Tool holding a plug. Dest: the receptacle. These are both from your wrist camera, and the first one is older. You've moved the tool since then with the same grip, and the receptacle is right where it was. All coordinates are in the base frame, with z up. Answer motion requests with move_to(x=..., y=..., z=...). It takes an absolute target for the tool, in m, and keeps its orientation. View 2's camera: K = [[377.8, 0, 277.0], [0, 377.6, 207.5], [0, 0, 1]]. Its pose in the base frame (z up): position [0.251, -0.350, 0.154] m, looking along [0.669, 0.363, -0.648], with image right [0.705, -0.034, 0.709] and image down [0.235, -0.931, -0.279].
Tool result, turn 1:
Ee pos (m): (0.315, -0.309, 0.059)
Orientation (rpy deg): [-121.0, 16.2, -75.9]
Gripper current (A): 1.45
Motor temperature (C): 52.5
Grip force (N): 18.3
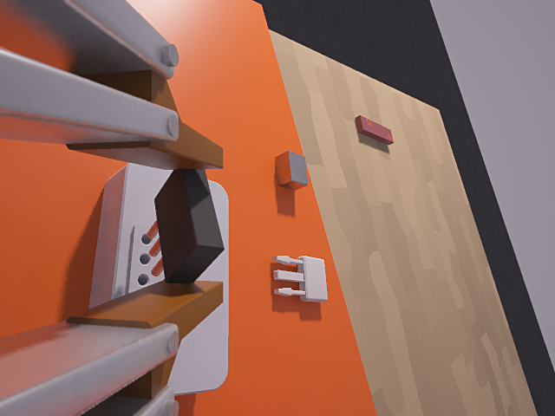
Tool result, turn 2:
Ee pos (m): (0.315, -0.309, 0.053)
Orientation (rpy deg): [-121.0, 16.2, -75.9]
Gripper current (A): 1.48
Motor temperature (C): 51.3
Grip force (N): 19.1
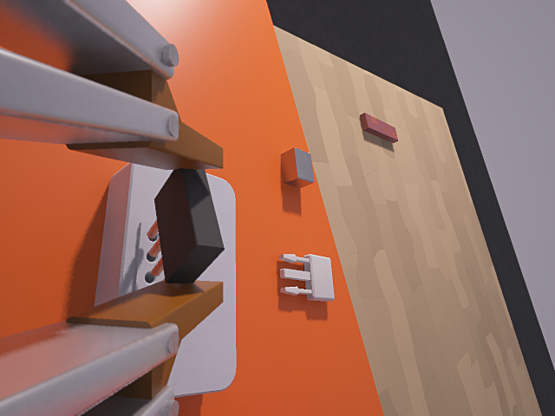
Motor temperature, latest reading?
51.3 C
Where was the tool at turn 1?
(0.315, -0.309, 0.059)
